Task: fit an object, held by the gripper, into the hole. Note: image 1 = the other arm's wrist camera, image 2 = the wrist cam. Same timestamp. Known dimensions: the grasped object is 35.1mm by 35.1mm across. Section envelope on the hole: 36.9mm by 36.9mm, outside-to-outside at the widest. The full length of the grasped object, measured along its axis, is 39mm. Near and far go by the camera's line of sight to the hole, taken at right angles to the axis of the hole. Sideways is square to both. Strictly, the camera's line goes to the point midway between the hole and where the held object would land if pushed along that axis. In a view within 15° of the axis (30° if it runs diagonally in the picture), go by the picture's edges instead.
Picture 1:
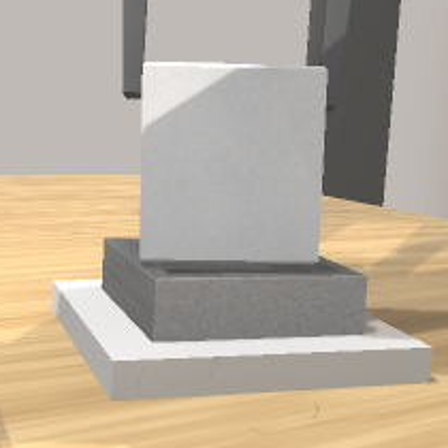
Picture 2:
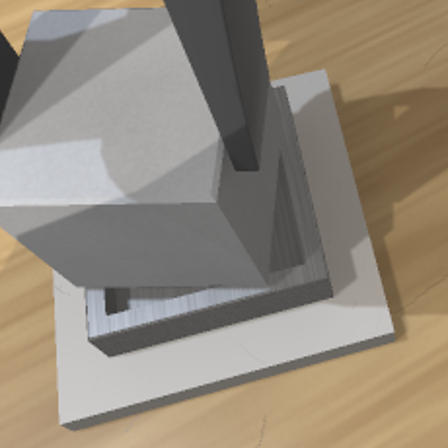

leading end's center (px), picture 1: [222, 247]
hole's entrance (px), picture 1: [226, 255]
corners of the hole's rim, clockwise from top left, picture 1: [122, 239], [271, 240], [343, 272], [168, 274]
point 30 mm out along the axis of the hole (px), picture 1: [235, 115]
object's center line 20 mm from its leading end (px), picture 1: [224, 154]
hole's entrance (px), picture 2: [194, 201]
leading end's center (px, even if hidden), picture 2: [186, 199]
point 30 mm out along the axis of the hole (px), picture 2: [151, 125]
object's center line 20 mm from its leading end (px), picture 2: [154, 152]
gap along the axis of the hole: 2 mm
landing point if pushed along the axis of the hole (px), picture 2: [188, 202]
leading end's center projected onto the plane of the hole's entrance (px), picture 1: [221, 255]
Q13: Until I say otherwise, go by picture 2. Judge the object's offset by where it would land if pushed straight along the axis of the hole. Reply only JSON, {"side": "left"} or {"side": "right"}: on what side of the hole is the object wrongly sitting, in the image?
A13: {"side": "left"}
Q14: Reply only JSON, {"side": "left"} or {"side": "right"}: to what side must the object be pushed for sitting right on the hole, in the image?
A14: {"side": "right"}
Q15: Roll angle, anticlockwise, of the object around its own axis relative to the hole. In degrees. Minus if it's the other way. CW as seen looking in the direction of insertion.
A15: -15
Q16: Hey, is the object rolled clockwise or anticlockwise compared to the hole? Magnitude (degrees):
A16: 15° clockwise
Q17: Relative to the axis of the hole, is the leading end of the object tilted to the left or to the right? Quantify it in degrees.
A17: 2° right
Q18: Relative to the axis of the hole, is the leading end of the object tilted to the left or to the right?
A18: right
